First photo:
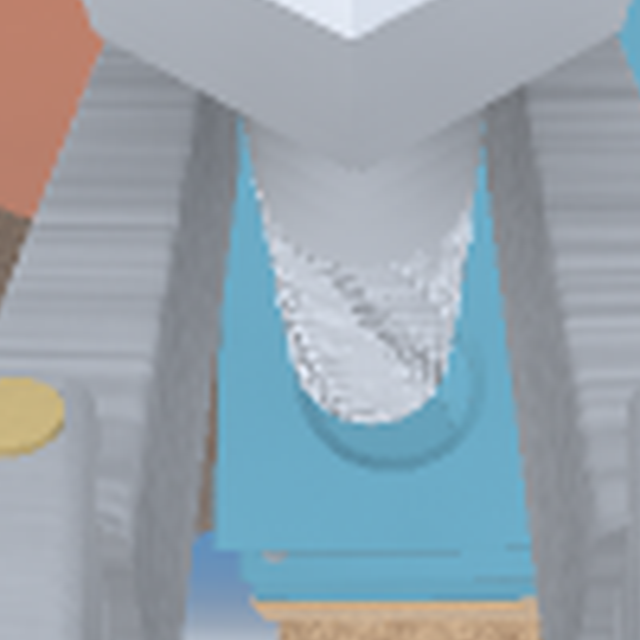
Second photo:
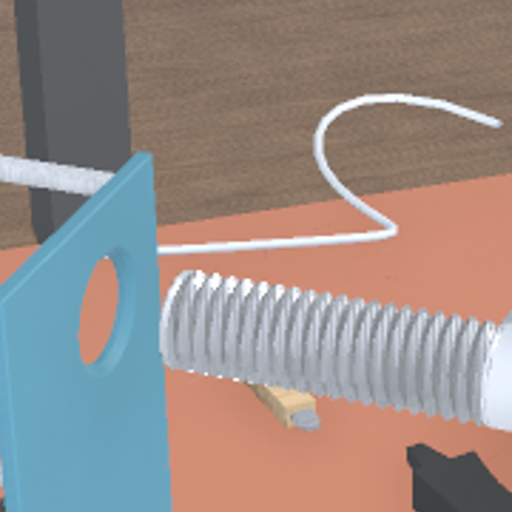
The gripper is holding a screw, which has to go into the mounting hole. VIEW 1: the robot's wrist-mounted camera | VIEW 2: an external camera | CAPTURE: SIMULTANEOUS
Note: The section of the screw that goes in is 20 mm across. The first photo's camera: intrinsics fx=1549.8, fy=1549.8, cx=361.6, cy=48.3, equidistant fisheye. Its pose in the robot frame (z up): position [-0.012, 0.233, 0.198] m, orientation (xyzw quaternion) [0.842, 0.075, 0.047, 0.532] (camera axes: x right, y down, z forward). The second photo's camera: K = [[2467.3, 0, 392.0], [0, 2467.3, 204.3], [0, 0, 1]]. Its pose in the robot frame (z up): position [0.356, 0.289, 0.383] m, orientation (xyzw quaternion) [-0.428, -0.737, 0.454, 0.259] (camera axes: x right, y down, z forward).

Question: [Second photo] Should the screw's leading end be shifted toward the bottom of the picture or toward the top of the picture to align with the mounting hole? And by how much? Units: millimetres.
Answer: Down, 1 mm

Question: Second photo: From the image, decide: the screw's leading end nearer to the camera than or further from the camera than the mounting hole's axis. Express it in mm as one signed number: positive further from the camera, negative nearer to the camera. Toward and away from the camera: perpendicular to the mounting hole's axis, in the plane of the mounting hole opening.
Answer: 3

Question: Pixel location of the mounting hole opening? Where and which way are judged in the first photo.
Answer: (391, 378)

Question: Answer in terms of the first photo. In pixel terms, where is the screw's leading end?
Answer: (371, 350)

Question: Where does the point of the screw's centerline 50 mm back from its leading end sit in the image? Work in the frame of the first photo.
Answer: (367, 217)

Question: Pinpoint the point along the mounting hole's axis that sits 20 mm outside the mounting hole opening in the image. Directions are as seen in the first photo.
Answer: (394, 340)

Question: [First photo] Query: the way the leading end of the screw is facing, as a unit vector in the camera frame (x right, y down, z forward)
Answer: [0.01, 0.44, 0.90]

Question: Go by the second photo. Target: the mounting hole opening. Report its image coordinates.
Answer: (108, 312)

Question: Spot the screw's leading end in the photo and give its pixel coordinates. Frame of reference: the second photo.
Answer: (178, 318)

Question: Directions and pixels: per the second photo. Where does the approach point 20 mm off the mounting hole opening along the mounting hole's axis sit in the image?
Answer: (204, 329)

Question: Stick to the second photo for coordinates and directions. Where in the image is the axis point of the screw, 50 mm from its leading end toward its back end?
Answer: (426, 362)

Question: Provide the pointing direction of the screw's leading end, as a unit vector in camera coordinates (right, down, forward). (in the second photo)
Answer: [-0.95, -0.15, 0.29]

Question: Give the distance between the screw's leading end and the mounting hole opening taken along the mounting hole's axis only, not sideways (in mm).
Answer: 13 mm

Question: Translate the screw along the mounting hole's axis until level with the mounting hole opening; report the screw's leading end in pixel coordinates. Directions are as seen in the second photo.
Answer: (114, 307)

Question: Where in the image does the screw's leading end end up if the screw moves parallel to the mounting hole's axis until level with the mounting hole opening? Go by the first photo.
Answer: (370, 374)
